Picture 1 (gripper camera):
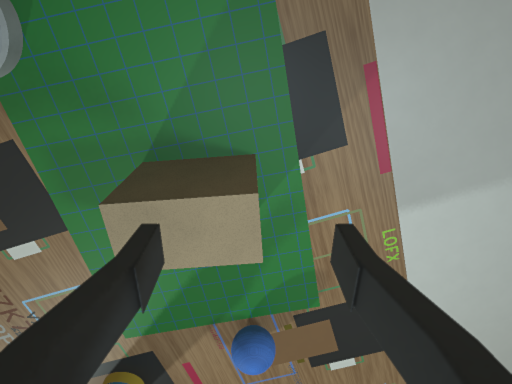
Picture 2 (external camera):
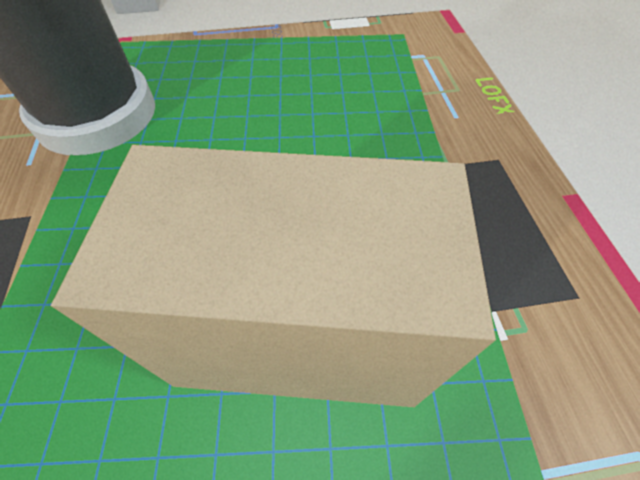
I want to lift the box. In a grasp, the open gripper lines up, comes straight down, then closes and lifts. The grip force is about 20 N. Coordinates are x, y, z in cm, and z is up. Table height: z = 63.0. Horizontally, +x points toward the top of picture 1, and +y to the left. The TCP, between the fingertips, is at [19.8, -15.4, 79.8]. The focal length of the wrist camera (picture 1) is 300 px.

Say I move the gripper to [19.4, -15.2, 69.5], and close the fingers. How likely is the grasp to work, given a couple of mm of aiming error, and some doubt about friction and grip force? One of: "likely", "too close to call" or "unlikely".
unlikely
